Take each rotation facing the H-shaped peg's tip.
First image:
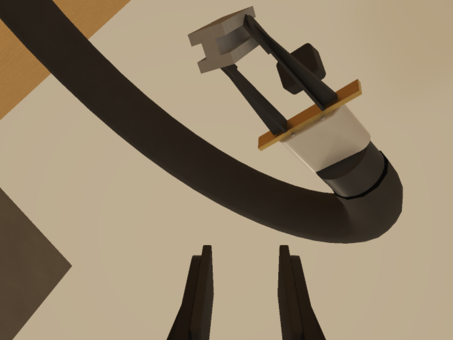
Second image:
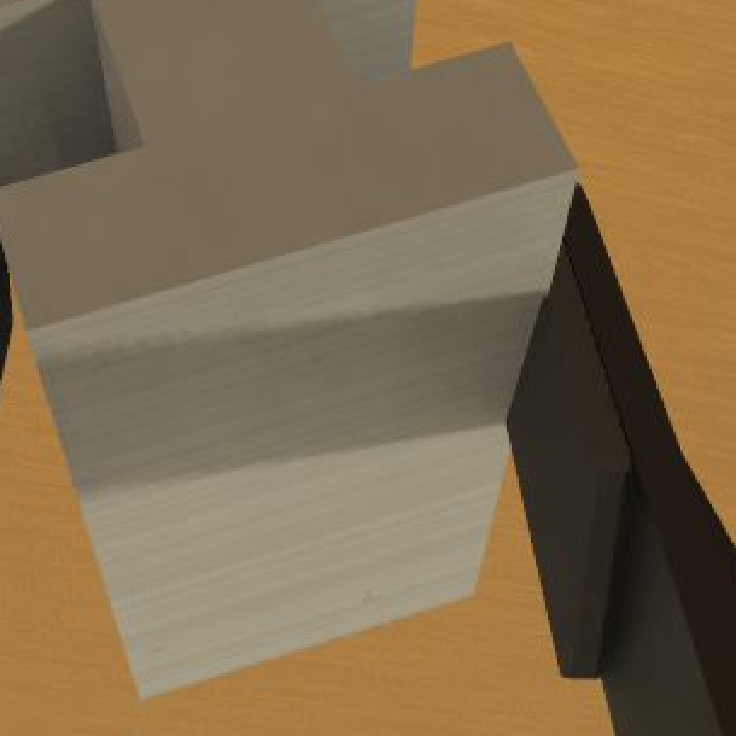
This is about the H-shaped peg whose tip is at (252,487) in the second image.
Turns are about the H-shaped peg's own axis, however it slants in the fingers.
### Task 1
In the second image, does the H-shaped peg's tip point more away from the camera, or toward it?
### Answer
away

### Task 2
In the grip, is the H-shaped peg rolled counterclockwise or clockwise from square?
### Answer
clockwise
